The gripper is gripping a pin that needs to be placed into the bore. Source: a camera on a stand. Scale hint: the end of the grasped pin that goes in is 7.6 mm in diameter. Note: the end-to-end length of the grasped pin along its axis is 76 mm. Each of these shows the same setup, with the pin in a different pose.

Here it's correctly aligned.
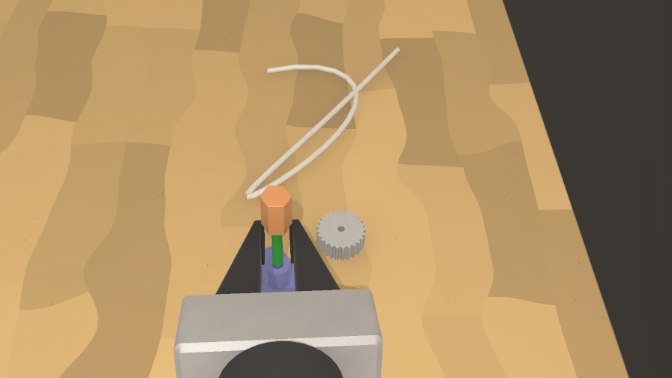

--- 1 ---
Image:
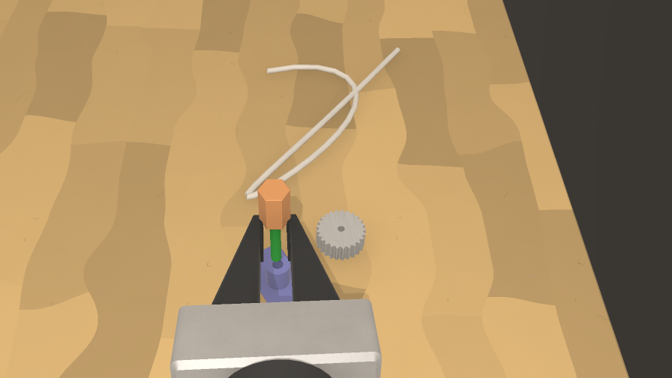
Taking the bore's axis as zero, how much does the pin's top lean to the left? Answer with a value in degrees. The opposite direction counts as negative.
0
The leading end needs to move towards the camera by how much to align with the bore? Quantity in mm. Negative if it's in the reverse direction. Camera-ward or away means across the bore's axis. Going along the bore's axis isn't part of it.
-1.7
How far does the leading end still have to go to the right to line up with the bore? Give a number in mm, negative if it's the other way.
1.0
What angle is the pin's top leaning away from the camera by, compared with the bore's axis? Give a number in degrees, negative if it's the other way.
0
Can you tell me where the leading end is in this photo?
(276, 257)
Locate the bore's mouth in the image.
(277, 264)
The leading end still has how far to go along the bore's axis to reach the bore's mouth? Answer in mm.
11.1 mm

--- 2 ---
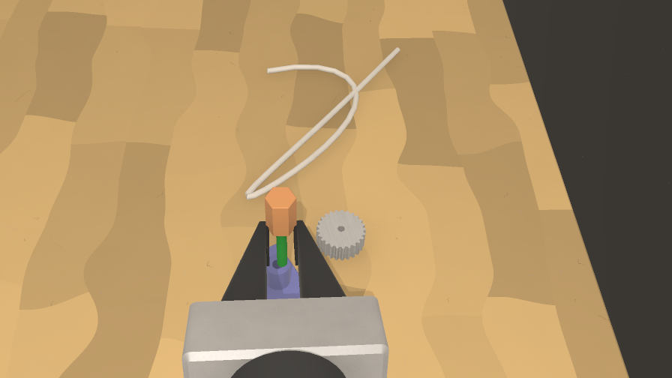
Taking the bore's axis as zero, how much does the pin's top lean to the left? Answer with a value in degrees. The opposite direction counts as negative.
0
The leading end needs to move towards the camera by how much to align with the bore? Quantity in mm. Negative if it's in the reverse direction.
1.1
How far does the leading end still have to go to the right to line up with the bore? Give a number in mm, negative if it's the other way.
-3.3
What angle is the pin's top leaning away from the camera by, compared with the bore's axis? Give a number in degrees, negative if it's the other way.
-1
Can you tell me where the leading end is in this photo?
(282, 262)
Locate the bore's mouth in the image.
(277, 264)
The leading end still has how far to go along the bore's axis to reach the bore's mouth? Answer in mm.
0.2 mm
